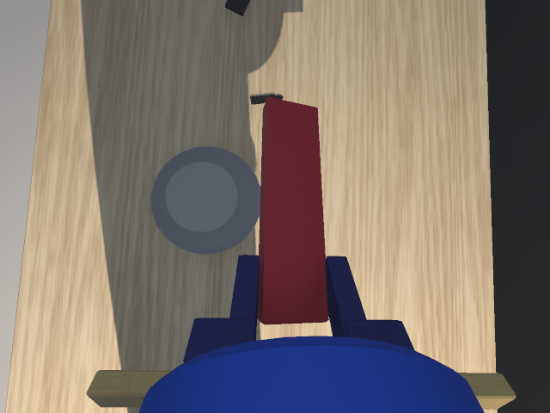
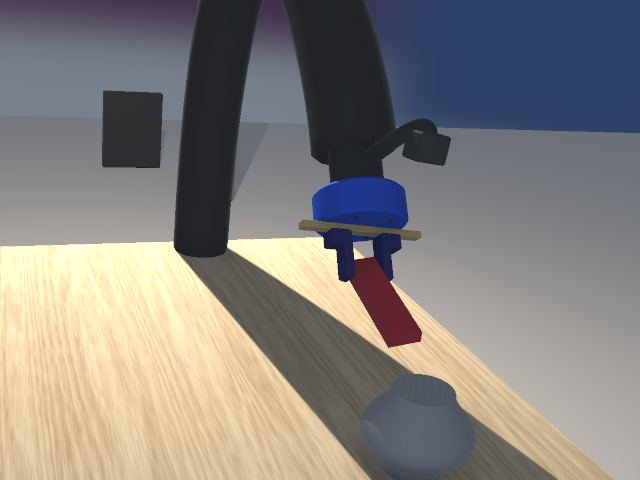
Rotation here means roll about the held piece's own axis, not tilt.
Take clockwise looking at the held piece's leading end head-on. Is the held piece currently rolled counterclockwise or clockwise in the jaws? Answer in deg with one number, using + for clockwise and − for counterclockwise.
-15
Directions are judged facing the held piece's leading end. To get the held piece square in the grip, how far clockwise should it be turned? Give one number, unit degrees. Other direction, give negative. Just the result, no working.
15
